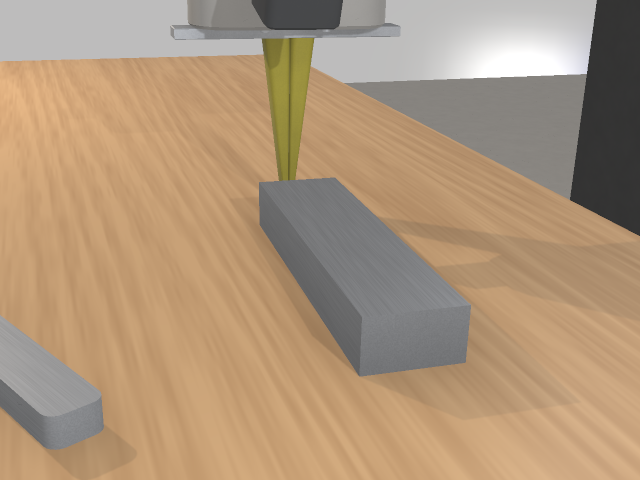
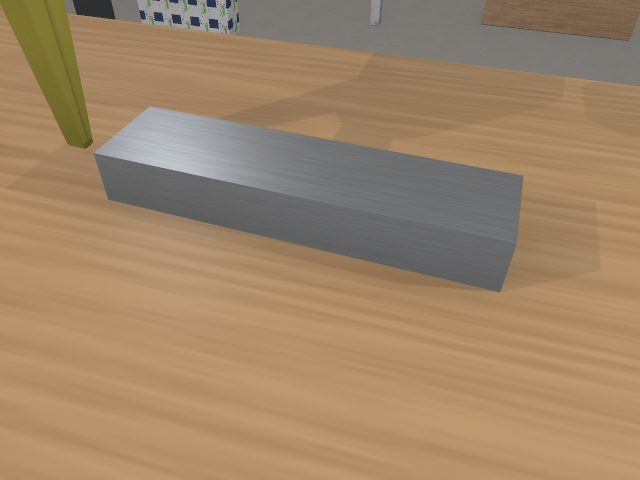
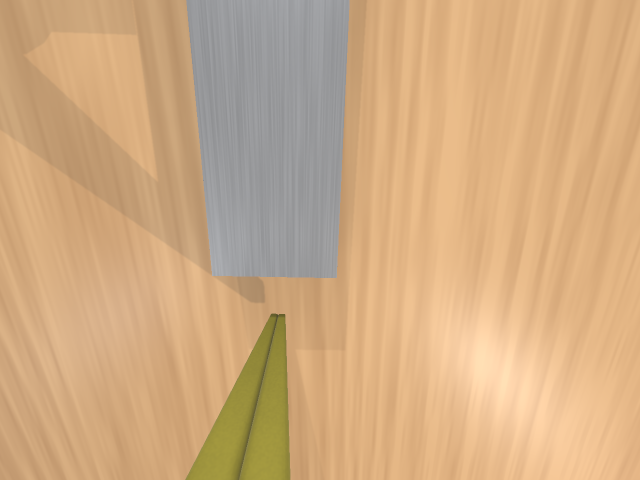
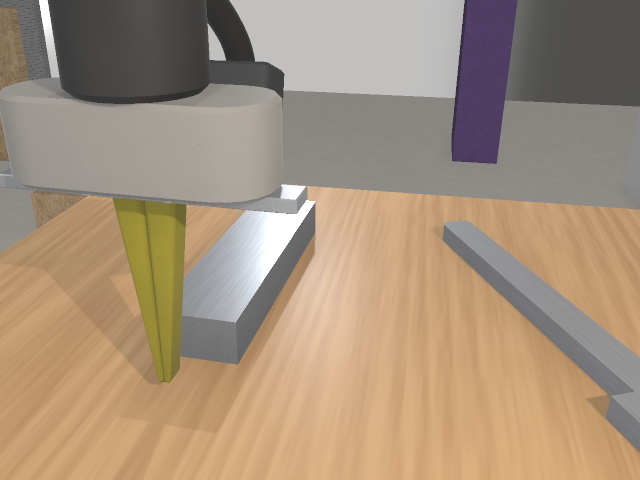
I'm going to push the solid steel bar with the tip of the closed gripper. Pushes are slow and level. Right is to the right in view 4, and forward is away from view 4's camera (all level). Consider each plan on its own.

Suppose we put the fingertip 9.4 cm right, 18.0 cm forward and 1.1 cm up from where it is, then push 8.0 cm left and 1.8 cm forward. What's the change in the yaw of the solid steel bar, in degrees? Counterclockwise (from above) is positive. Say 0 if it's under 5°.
27

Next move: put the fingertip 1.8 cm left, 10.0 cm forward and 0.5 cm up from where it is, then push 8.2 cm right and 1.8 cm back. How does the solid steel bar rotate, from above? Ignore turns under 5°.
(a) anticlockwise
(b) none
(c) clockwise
a

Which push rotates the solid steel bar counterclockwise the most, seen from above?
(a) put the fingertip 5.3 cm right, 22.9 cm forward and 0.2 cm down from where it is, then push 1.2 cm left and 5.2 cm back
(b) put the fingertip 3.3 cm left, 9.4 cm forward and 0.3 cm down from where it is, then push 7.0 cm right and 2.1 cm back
(b)

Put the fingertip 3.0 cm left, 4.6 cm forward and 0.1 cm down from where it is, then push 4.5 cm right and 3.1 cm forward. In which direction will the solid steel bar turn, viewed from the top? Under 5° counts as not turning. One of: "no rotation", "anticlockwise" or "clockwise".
anticlockwise

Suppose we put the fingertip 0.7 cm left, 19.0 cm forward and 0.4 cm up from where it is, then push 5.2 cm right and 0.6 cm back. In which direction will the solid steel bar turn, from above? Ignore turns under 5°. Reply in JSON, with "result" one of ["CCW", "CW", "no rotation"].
{"result": "CW"}

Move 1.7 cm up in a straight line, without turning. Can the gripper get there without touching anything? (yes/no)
yes

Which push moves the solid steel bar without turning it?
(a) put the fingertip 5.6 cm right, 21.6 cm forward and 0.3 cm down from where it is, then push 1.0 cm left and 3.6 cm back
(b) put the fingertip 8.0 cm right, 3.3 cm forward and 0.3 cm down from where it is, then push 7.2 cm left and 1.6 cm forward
(a)

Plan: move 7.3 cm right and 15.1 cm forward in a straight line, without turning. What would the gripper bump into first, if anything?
The solid steel bar

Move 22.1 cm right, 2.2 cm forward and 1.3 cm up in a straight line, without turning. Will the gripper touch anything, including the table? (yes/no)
no

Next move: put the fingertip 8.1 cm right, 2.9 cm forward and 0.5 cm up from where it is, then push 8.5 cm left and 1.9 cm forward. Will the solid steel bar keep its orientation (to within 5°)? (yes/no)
no
